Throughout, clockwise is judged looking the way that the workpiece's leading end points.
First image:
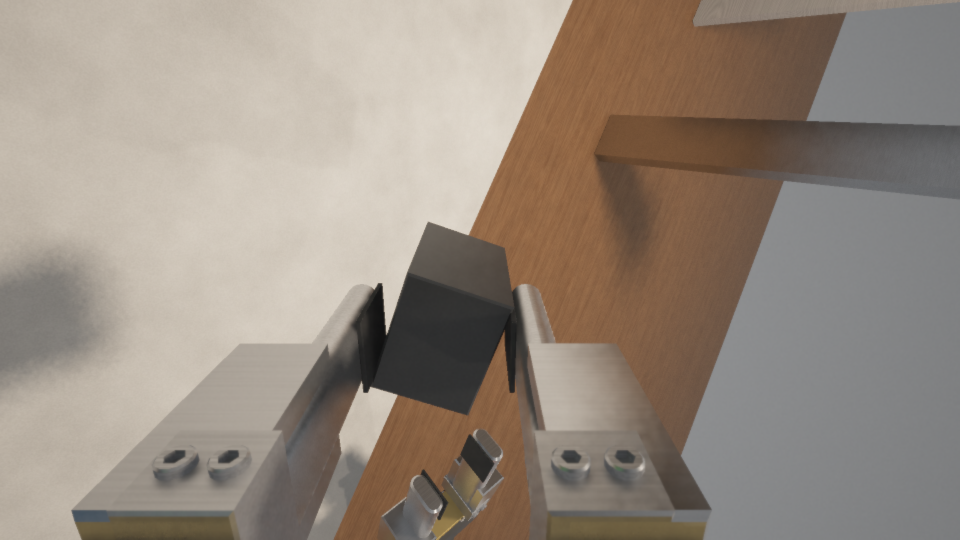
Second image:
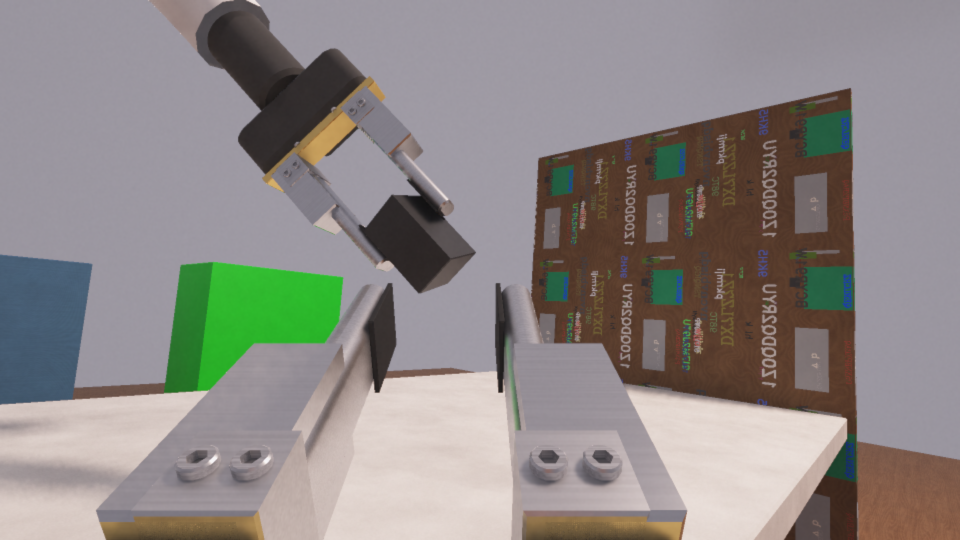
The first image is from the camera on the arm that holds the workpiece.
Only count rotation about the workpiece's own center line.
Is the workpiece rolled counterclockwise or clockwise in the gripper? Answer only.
Clockwise
